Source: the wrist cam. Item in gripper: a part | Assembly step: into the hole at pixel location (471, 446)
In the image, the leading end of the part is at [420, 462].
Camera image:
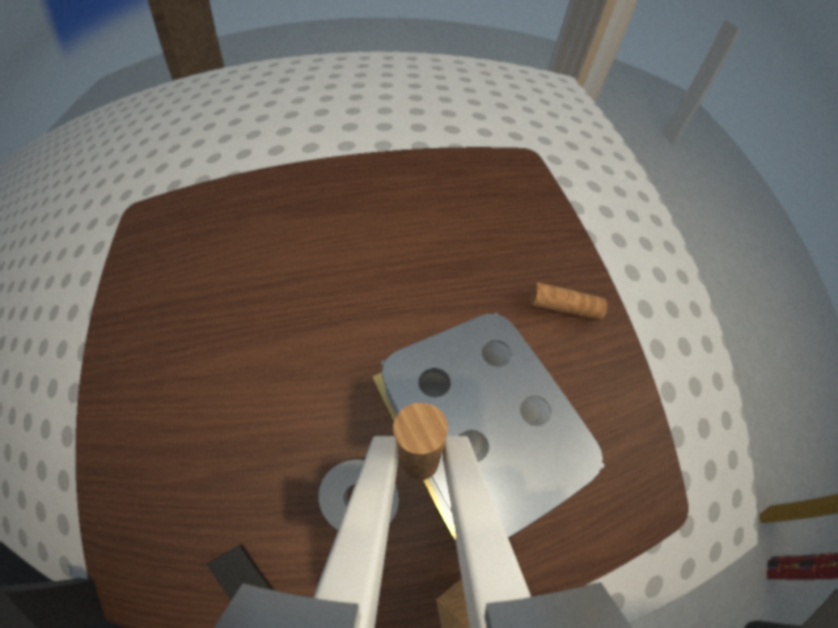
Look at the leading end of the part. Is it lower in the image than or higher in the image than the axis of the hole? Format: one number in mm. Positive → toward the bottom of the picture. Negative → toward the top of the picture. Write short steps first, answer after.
Tip at [420, 462], hole at [471, 446]
Gap along the axis ≈ 4.1 mm
Pushed straight in, it lands at [420, 464]
Its miss has a component of 16.9 px toward the bottom of the picture
Scale that way ≈ 1.88 px/mm
Offset = 16.9 / 1.88 = 9.0 mm
Answer: 9.0
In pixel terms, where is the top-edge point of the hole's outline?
[470, 429]
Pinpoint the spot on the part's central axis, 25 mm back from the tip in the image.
[420, 451]
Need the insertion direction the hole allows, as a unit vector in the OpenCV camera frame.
[0.00, 0.59, 0.81]
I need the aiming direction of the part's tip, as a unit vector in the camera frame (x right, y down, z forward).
[0.00, 0.59, 0.81]
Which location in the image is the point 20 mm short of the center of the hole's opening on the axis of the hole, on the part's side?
[477, 435]
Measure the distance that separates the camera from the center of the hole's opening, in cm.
18.1 cm
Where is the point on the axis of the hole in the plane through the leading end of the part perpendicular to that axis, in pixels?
[472, 444]
